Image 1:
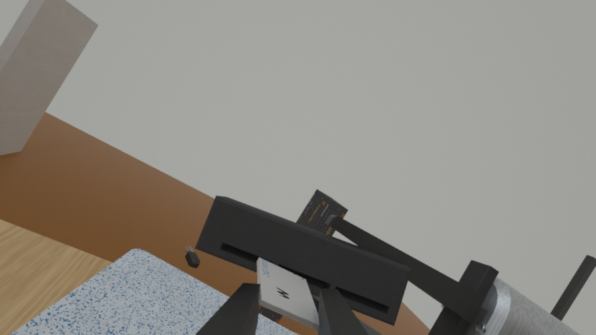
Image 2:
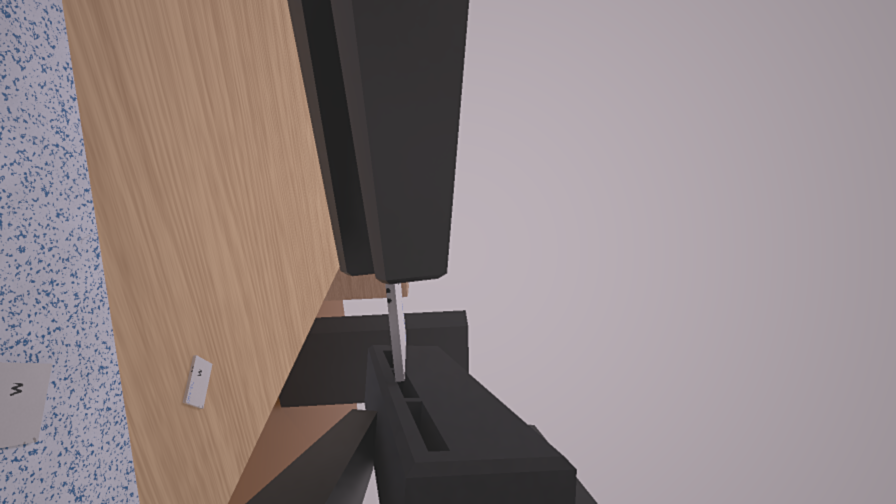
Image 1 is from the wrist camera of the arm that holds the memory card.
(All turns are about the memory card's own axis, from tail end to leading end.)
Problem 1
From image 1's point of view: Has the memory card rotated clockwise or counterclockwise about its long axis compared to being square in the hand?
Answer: Clockwise
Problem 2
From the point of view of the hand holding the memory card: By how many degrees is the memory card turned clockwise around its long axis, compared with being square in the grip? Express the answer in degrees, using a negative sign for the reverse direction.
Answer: 26
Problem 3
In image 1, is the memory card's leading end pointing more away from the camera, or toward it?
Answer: Away
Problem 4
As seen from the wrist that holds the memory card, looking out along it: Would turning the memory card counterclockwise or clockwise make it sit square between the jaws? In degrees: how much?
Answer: 26° counterclockwise
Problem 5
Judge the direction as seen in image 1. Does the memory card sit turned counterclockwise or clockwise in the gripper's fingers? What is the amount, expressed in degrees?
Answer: 26° clockwise
